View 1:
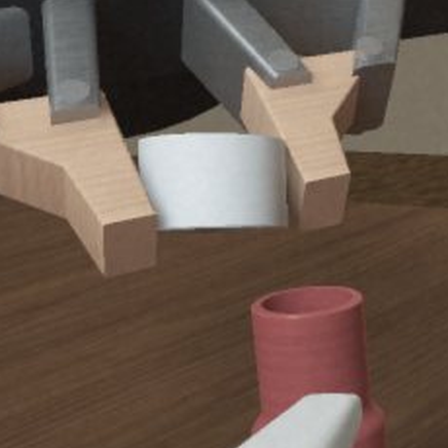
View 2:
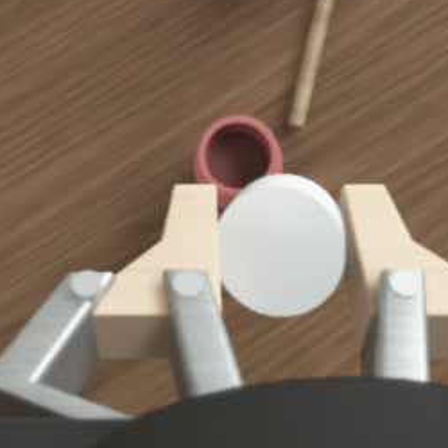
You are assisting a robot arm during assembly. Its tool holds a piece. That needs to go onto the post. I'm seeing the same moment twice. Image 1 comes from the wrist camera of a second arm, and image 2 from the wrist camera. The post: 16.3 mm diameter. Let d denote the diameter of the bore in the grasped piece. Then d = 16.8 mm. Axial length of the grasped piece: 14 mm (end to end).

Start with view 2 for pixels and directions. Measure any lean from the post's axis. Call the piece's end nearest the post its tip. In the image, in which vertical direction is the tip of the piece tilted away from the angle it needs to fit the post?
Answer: Up
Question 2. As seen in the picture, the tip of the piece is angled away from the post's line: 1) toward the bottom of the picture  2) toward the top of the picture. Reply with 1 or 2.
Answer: 2
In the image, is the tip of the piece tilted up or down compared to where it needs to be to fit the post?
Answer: up
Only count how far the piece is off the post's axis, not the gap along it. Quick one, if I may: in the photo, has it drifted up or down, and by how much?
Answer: Down, 15 mm
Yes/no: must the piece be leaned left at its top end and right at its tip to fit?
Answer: no
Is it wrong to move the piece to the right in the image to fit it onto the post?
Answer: Yes
